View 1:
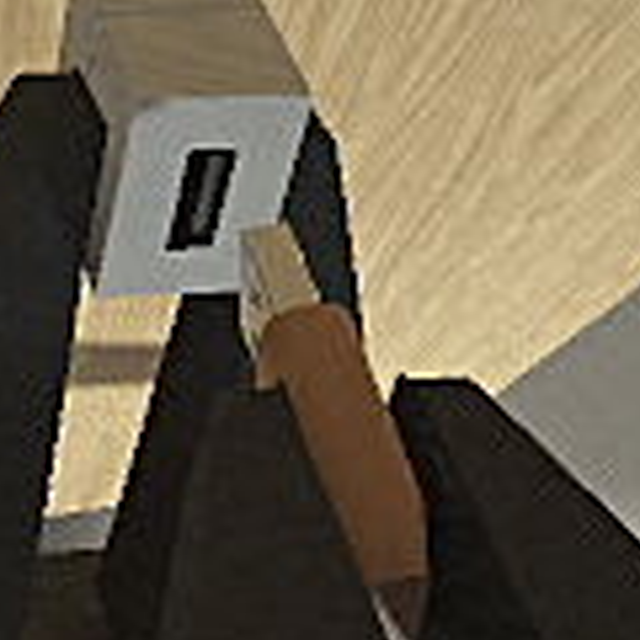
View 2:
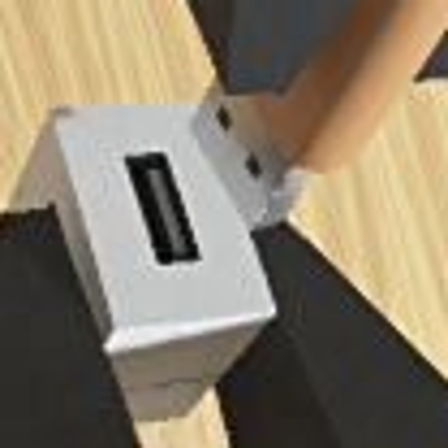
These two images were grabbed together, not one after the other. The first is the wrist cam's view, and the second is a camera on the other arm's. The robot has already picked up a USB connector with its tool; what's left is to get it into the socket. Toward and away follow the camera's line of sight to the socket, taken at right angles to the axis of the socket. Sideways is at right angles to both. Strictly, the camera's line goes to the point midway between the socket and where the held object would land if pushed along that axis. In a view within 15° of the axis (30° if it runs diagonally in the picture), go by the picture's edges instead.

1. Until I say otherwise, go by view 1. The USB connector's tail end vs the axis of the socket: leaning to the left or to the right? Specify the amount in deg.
1° left
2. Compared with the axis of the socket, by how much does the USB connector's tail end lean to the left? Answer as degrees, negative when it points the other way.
1
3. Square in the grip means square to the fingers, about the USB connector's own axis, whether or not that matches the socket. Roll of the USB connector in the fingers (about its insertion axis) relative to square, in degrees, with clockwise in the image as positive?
-12°
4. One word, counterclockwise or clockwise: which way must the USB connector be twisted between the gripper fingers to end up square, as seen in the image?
clockwise
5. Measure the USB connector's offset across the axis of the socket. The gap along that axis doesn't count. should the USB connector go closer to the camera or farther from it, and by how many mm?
closer to the camera, 3.6 mm
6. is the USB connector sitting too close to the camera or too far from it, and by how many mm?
too far from the camera, 3.6 mm
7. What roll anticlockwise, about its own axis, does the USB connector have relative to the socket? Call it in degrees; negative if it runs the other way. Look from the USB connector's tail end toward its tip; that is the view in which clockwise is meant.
12
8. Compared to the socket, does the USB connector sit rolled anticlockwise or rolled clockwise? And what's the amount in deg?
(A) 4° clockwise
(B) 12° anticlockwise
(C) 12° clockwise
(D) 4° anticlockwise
B
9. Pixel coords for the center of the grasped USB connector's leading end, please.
(262, 270)
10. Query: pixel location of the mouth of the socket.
(201, 200)
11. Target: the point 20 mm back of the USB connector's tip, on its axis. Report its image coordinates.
(325, 439)
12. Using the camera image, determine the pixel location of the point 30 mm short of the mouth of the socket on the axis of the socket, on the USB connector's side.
(298, 448)
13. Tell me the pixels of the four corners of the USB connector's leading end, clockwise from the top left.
(240, 228), (287, 218), (283, 309), (238, 318)
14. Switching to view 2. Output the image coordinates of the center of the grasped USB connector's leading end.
(235, 172)
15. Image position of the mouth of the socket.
(162, 207)
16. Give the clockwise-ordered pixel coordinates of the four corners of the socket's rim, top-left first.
(121, 154), (165, 151), (203, 261), (157, 265)
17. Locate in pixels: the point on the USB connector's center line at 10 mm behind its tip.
(276, 106)
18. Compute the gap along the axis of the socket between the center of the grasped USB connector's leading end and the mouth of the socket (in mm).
7.7
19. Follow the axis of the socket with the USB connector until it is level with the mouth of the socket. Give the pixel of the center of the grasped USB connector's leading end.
(205, 219)
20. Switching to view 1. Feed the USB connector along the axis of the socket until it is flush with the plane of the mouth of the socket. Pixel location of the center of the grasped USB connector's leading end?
(238, 213)
